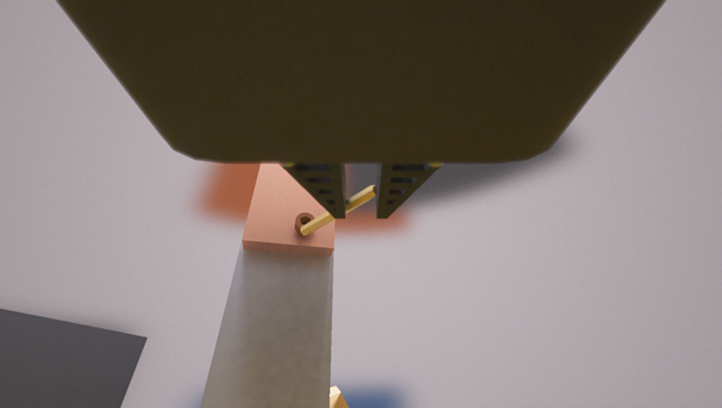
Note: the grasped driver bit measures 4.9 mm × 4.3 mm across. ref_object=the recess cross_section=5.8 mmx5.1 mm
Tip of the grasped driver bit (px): [303, 231]
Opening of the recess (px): [305, 220]
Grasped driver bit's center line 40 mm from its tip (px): [369, 193]
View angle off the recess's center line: 32.1°
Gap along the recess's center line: 0.37 cm
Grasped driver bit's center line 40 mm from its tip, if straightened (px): [314, 176]
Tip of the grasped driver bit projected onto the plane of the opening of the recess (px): [302, 235]
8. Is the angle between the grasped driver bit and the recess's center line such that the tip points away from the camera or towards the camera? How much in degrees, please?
Towards, 5.9°
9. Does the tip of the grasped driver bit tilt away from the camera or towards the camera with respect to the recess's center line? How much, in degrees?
Towards, 5.9°
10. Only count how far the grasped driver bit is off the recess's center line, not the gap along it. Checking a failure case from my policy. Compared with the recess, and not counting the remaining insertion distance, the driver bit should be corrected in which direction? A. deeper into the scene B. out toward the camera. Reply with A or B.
A
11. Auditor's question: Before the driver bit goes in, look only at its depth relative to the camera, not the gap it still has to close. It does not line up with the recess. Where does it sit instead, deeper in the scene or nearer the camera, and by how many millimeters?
Nearer the camera, 8.4 mm
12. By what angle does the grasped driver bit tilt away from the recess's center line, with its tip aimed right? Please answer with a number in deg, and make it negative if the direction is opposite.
-34.0
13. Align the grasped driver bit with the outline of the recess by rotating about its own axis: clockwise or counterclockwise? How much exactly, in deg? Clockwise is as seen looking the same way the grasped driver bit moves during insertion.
Hard to tell from this view: somewhere between 11.0° clockwise and 17.0° counterclockwise. I'd look again from closer, or from another side.
